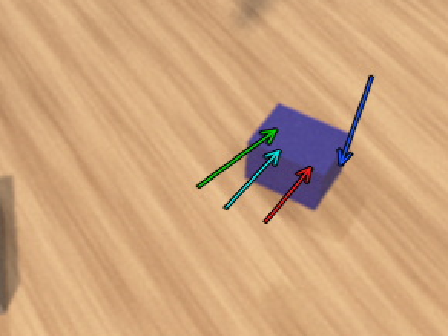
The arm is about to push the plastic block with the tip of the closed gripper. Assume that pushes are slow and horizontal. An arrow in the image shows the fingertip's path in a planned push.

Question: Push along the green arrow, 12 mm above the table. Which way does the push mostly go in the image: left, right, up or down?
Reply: right

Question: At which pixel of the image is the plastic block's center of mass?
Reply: [296, 156]

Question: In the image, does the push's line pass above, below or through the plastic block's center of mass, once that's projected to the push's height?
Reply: Above it

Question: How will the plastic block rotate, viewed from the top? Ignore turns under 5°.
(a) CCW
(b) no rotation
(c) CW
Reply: c
